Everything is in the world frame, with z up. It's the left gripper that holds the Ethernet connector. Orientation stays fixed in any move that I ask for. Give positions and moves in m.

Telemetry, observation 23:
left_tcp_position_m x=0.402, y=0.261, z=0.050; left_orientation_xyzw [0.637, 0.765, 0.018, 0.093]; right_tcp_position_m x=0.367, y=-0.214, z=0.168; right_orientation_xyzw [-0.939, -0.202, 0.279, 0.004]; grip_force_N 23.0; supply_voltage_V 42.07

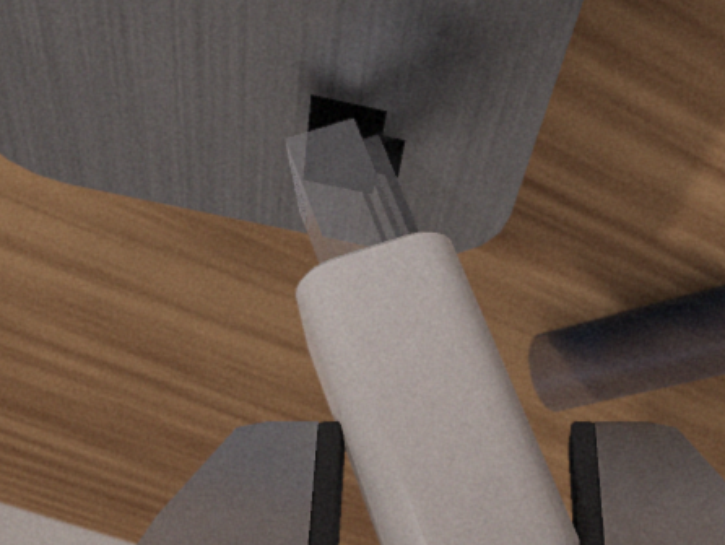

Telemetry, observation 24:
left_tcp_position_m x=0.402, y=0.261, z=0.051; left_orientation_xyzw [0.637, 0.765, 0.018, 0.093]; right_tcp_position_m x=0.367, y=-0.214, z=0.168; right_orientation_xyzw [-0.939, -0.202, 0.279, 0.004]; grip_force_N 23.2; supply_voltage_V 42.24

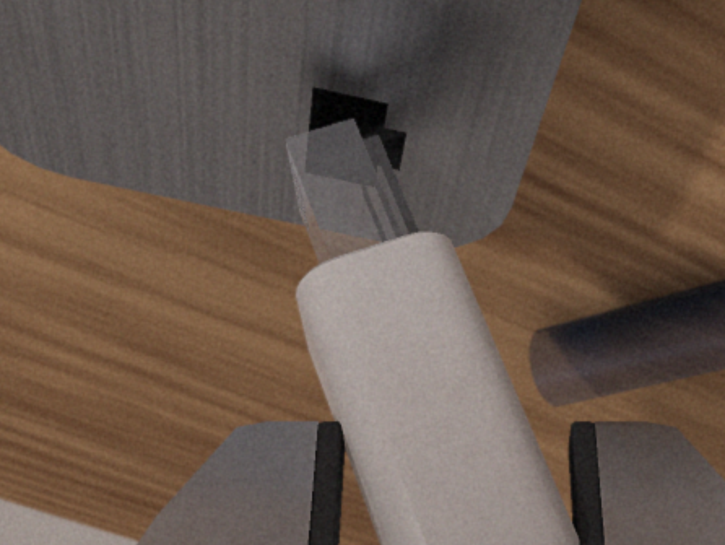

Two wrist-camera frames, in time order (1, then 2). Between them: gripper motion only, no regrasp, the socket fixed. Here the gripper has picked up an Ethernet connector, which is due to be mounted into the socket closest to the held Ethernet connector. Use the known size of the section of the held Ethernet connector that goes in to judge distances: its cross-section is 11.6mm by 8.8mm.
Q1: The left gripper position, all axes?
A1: x=0.402, y=0.261, z=0.051

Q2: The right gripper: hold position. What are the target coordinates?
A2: x=0.367, y=-0.214, z=0.168

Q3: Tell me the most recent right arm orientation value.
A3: [-0.939, -0.202, 0.279, 0.004]
